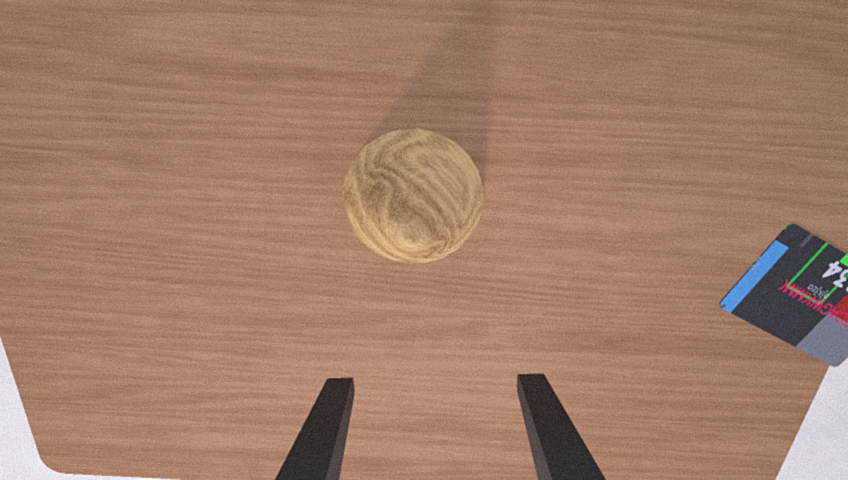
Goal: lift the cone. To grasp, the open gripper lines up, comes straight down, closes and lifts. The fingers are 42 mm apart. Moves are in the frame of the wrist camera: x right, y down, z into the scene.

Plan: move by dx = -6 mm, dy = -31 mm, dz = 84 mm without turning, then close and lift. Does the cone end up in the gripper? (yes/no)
no
